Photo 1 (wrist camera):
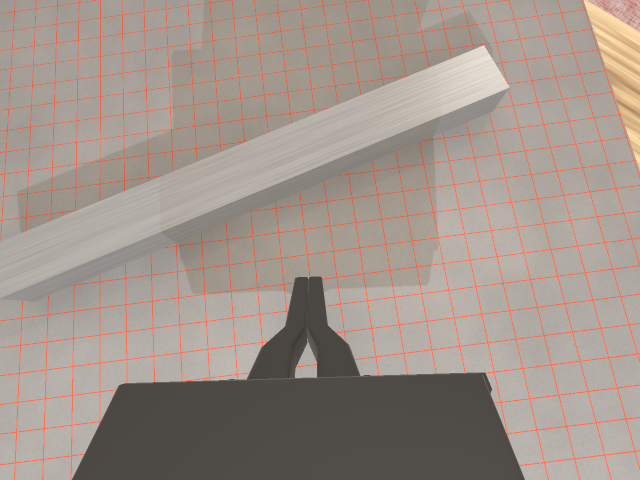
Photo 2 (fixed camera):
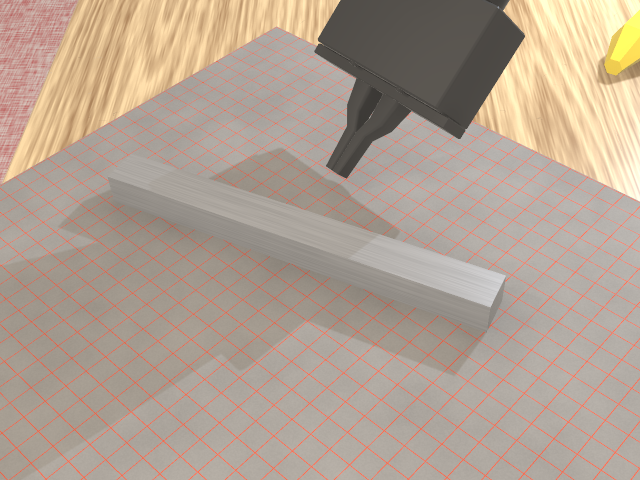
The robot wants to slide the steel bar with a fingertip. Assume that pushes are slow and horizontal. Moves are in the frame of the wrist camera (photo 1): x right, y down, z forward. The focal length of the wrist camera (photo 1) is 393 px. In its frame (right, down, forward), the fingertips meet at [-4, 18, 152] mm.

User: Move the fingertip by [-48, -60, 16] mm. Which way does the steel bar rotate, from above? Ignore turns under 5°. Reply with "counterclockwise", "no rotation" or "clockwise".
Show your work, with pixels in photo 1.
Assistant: The push goes from [309, 286] to [197, 141].
In photo 1, it goes mostly up.
The center of mass is at [257, 174].
The push's line passes left of the center of mass.
Pushing up, left of the center of mass, turns it clockwise.
Answer: clockwise
